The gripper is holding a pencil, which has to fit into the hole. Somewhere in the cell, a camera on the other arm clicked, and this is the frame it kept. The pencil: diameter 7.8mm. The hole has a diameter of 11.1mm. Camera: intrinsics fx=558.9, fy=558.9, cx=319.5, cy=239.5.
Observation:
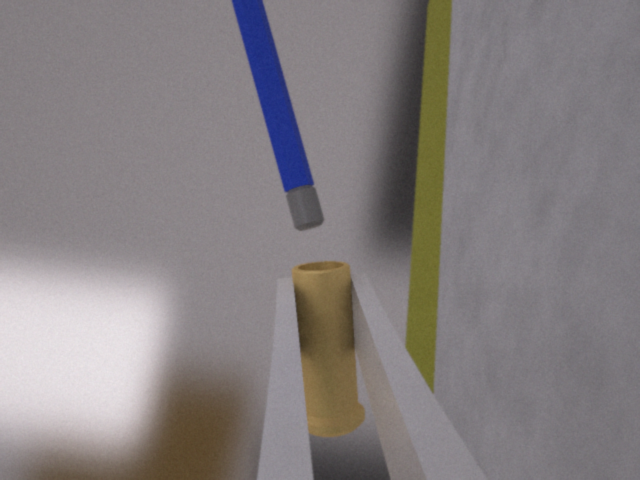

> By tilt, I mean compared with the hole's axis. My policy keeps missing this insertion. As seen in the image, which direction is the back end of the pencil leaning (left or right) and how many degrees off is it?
Left, 12 degrees
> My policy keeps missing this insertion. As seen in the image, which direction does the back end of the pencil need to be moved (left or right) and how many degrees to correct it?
Right, 12 degrees
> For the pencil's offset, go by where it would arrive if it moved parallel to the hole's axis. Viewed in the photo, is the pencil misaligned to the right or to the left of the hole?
Left
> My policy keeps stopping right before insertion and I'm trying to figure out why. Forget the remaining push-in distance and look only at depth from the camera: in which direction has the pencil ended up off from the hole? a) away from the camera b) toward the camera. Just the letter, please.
a
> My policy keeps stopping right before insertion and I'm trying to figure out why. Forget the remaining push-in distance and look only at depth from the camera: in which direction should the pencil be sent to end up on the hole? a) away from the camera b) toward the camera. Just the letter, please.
b
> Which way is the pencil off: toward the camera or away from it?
Away from the camera, 5.5 mm.
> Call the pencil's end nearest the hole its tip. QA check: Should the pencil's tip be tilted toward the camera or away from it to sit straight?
The tip should be tilted 12° away from the camera.
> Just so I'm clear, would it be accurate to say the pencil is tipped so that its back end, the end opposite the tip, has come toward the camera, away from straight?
No
